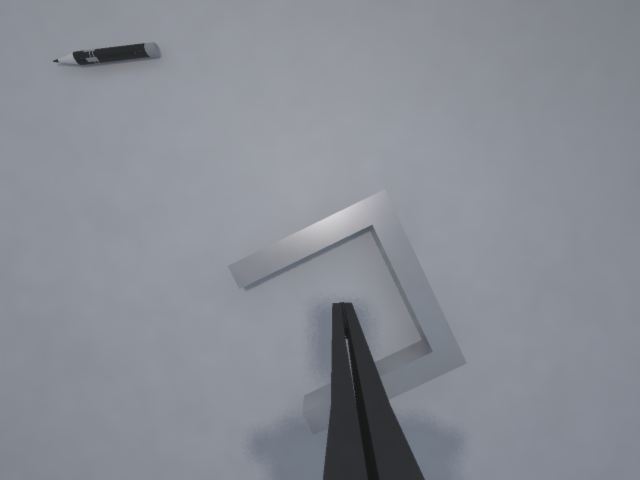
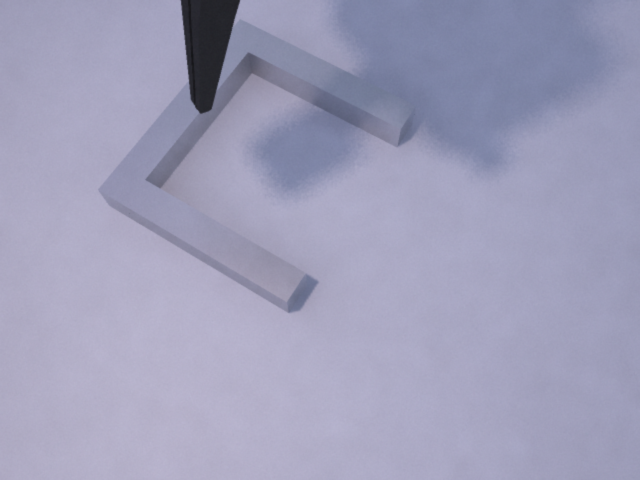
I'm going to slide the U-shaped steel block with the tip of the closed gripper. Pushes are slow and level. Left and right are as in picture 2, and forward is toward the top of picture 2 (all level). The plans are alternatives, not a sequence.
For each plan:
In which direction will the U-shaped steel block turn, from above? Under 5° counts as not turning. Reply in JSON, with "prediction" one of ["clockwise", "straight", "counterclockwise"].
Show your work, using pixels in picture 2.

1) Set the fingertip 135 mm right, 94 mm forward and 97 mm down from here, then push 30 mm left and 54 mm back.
Center of mass: [240, 143]
Path: [425, 73] to [386, 139]
Looking along the push, its line passes 85 mm left of the center of mass.
Pushing on the left turns it clockwise.
Answer: {"prediction": "clockwise"}

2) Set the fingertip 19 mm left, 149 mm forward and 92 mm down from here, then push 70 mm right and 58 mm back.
Center of mass: [240, 143]
Path: [213, 8] to [307, 72]
Looking along the push, its line passes 70 mm left of the center of mass.
Pushing on the left turns it clockwise.
Answer: {"prediction": "clockwise"}

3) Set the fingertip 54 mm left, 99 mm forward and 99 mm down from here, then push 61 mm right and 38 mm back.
Center of mass: [240, 143]
Path: [160, 70] to [243, 114]
Looking along the push, its line passes 21 mm left of the center of mass.
Pushing on the left turns it clockwise.
Answer: {"prediction": "clockwise"}

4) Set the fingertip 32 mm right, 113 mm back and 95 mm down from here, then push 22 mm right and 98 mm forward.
Center of mass: [240, 143]
Path: [271, 364] to [309, 211]
Looking along the push, its line passes 57 mm right of the center of mass.
Pushing on the right turns it counterclockwise.
Answer: {"prediction": "counterclockwise"}

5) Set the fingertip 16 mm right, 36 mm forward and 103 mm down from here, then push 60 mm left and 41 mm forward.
Center of mass: [240, 143]
Path: [255, 150] to [172, 99]
Looking along the push, its line passes 4 mm right of the center of mass.
That leaves almost no lever to turn it.
Answer: {"prediction": "straight"}
